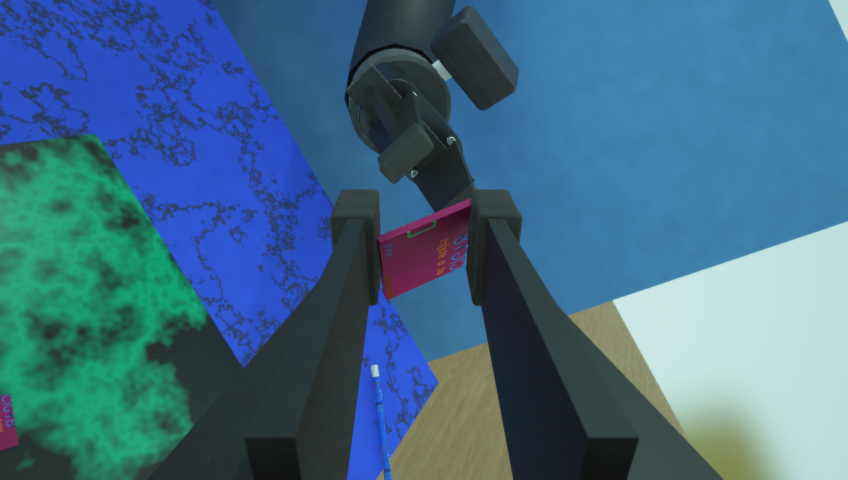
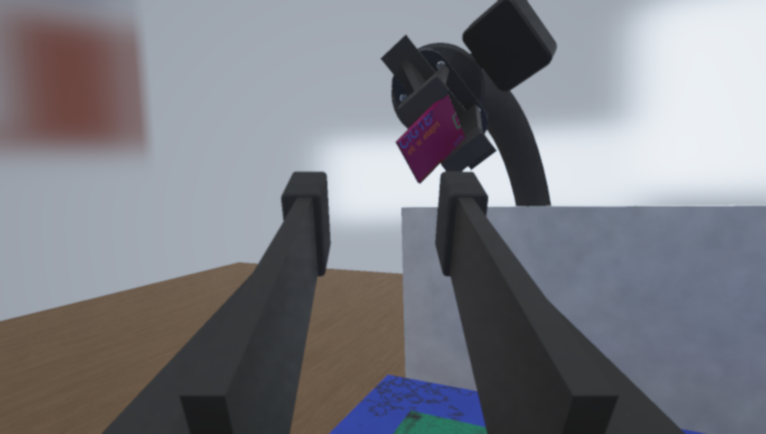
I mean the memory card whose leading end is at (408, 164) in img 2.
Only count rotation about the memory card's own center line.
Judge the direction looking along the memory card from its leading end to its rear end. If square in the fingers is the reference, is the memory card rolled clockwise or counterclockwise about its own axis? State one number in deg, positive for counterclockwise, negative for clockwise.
-26

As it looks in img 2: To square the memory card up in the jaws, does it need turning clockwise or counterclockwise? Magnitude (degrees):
26° counterclockwise

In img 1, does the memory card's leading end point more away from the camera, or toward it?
away

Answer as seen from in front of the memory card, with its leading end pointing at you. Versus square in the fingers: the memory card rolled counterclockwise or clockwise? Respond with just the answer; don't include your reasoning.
clockwise
